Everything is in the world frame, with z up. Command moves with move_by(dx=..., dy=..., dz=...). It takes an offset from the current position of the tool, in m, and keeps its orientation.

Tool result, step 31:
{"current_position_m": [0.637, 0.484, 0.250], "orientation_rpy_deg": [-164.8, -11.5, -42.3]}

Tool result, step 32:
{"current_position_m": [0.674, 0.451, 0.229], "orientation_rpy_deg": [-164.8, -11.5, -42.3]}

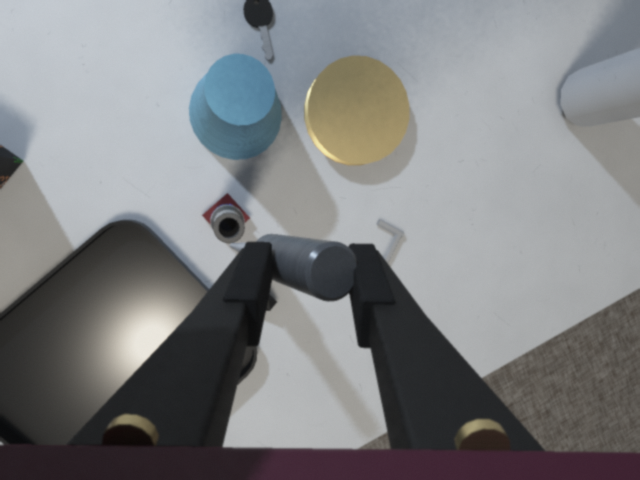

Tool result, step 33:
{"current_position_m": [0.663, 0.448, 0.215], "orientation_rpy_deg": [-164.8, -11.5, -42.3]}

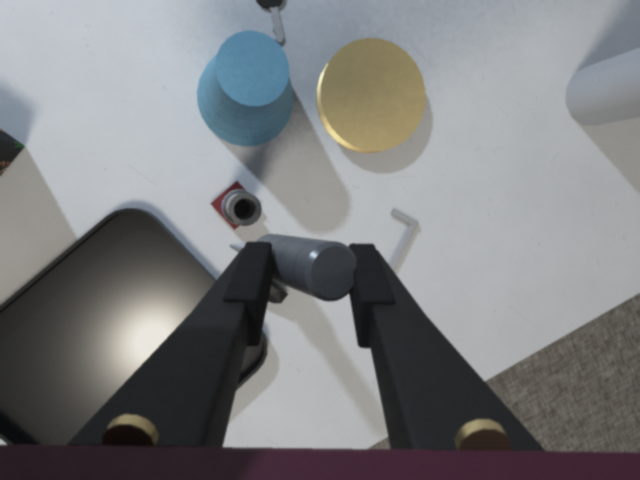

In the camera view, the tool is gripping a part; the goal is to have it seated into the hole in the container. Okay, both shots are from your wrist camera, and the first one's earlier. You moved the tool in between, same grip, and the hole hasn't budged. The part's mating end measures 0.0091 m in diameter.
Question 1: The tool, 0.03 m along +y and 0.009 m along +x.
move_by(dx=0.009, dy=0.030, dz=0.000)
